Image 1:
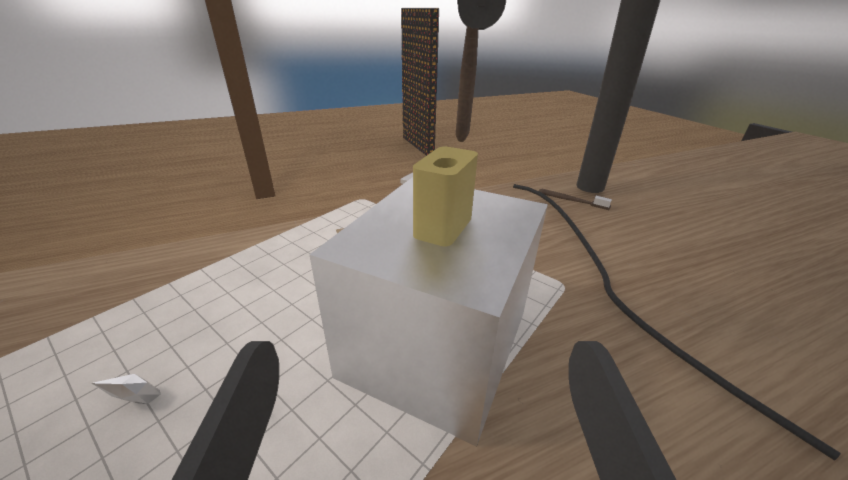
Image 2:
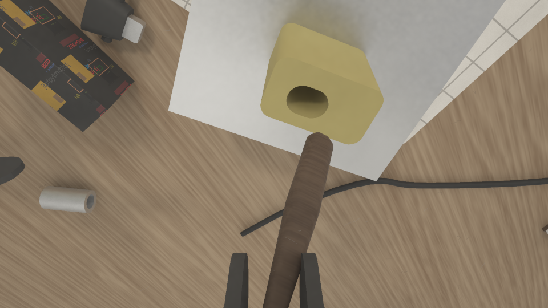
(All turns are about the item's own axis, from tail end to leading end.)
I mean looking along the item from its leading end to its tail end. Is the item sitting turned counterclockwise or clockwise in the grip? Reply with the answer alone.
counterclockwise
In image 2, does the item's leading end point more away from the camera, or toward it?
away
